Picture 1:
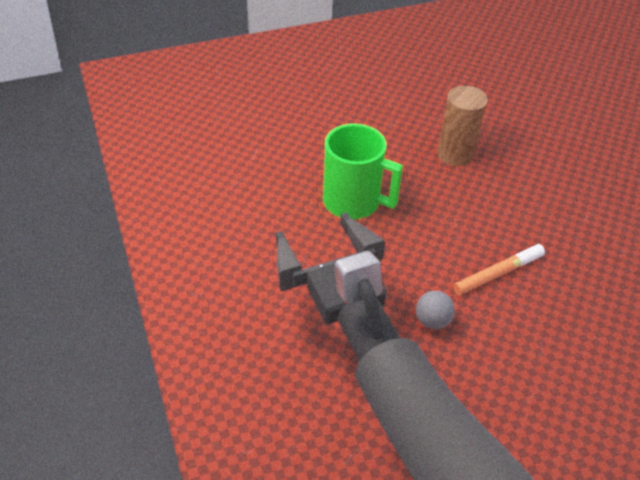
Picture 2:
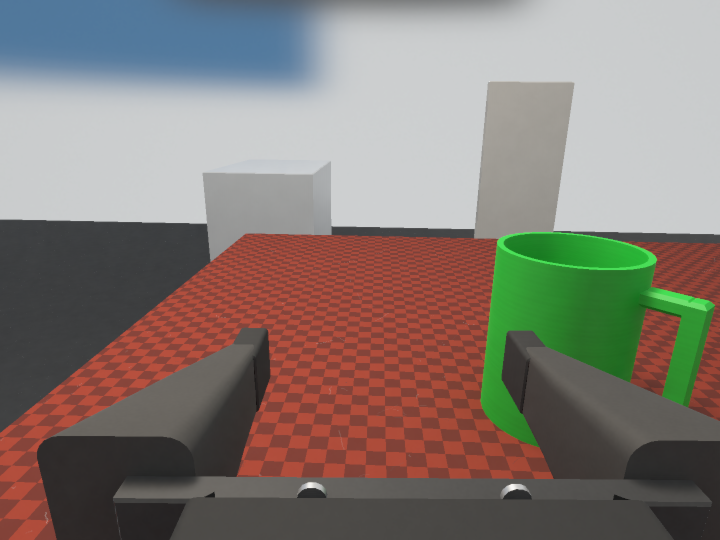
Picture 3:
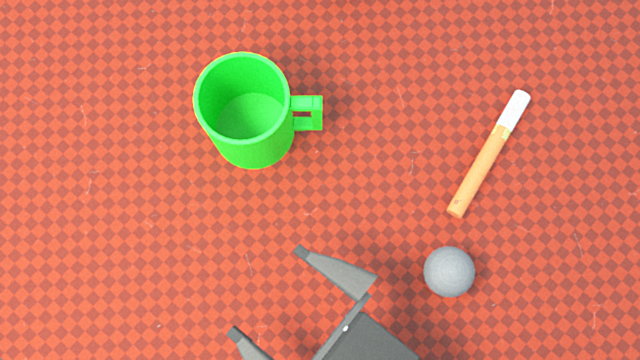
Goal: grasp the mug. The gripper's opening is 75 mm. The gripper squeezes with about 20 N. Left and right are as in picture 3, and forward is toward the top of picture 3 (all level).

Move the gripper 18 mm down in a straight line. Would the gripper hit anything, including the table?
No
